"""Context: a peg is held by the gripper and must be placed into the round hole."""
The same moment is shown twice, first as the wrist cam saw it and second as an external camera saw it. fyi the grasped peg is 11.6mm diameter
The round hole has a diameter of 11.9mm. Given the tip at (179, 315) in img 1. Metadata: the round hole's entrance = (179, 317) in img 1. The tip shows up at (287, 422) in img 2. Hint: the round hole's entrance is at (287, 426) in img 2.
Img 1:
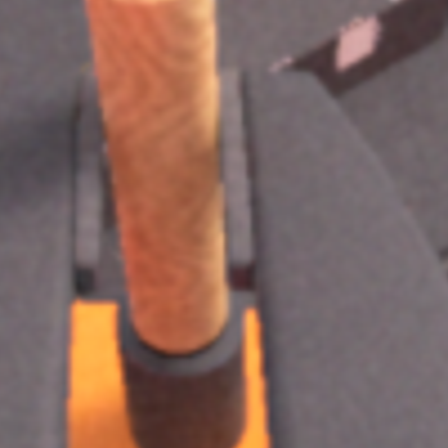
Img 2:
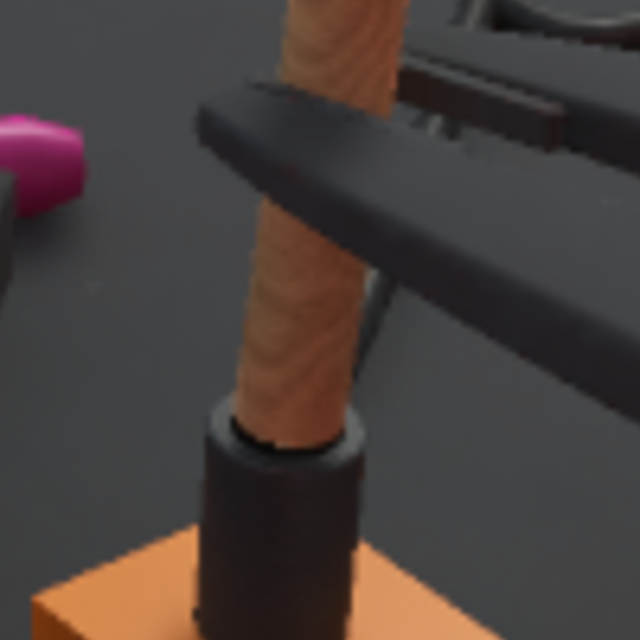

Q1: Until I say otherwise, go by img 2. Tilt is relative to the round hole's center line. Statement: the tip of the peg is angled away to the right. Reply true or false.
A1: false

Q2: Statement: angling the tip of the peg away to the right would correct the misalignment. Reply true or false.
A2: true

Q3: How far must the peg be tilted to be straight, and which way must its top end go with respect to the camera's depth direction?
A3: 2 degrees, top end away from the camera

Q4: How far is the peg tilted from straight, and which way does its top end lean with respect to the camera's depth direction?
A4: 2 degrees, top end toward the camera
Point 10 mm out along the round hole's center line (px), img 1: (175, 271)
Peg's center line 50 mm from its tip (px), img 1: (154, 54)
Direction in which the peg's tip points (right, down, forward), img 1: [0.07, 0.60, 0.79]
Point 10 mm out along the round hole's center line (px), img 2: (294, 343)
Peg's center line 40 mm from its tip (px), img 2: (335, 93)
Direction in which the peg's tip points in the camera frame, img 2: [-0.08, 0.89, 0.45]
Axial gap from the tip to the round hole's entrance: 0 mm
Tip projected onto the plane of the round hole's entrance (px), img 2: (287, 425)
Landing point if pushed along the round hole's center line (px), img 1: (179, 317)
